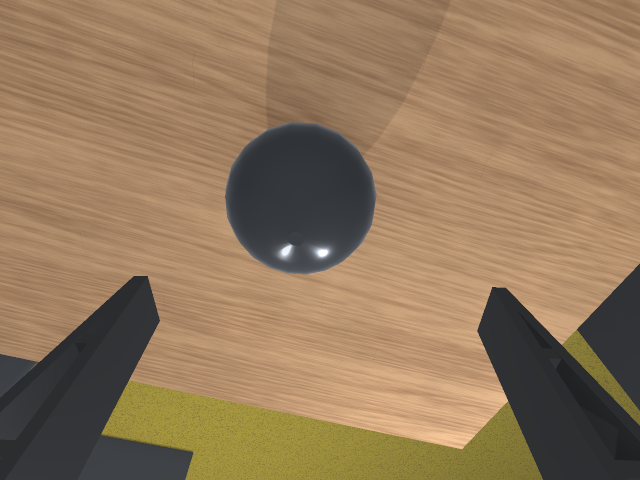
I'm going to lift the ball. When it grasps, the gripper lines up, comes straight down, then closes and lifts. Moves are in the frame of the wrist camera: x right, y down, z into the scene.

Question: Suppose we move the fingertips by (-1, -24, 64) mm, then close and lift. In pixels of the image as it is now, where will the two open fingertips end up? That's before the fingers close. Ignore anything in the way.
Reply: (214, 224) and (419, 230)

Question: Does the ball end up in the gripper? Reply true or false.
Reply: true

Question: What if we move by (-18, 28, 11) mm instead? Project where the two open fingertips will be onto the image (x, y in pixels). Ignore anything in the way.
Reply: (111, 381) and (409, 391)

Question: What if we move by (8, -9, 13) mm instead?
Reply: (198, 263) and (492, 273)

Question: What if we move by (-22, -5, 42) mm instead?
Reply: (146, 269) and (381, 277)

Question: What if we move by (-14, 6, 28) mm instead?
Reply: (151, 302) and (411, 311)
